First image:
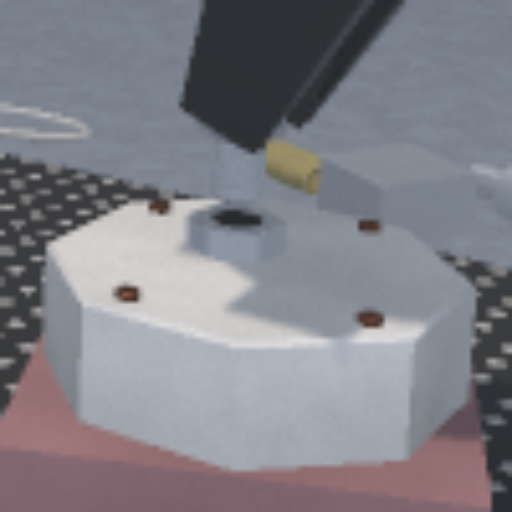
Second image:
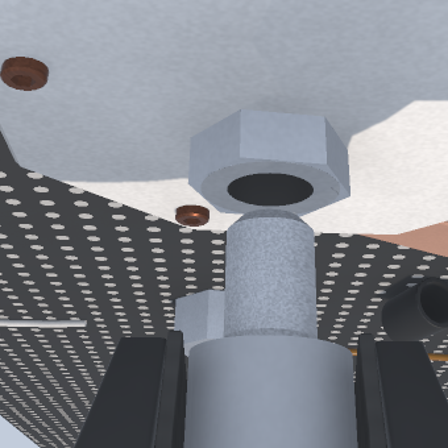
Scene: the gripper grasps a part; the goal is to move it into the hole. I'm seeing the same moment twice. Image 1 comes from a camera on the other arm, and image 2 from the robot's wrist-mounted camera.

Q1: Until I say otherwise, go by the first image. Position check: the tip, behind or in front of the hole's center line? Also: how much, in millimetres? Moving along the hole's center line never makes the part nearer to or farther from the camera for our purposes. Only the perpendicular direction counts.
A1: 0 mm
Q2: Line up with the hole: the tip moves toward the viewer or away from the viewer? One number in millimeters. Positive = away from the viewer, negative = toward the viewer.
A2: 0
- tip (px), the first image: [237, 201]
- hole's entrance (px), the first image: [237, 218]
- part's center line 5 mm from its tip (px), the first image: [239, 176]
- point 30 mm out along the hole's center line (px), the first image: [244, 65]
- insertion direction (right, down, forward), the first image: [-0.02, 0.98, 0.18]
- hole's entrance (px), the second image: [270, 190]
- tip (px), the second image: [270, 220]
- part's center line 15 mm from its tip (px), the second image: [270, 366]
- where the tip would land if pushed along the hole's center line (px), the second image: [270, 190]
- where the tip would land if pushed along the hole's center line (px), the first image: [236, 218]
